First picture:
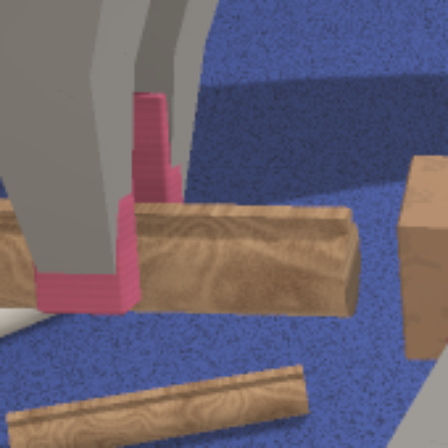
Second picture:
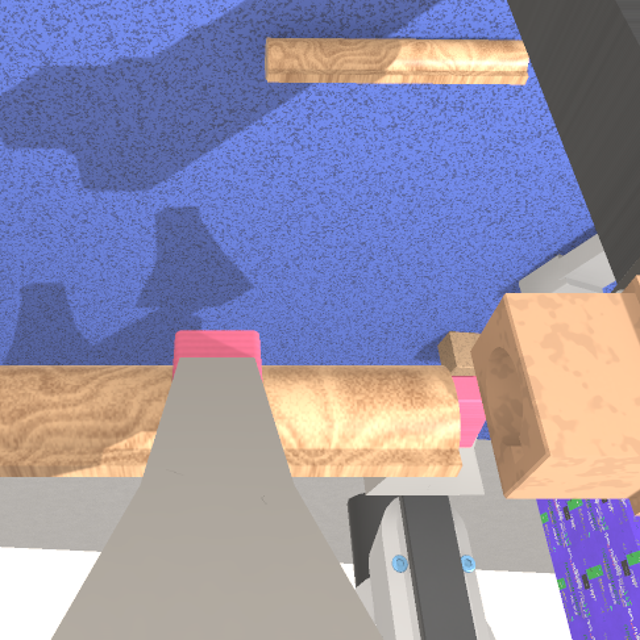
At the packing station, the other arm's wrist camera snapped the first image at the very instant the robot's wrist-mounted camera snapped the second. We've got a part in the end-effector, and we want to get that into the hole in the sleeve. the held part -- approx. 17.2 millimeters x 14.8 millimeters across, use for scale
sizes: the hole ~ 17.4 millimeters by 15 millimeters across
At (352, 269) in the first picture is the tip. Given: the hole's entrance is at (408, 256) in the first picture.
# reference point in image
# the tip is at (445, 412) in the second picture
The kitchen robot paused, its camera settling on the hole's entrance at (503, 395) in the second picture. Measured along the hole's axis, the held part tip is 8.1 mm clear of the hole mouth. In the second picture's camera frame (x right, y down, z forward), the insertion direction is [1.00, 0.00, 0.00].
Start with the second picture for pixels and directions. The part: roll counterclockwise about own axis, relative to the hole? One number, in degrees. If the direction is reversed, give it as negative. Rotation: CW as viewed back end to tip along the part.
7
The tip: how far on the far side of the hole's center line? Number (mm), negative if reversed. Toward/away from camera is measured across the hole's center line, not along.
4
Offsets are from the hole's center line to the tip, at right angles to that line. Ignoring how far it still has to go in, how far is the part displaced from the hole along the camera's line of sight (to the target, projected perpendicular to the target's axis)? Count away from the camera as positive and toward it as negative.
+4 mm
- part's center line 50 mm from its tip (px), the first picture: (34, 261)
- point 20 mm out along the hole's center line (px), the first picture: (283, 253)
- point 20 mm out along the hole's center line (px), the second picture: (376, 395)
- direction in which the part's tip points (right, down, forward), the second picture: [1.00, 0.00, 0.00]
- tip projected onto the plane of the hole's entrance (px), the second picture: (495, 412)
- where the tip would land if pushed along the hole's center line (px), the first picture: (404, 270)
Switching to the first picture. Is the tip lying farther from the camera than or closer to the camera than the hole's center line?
closer
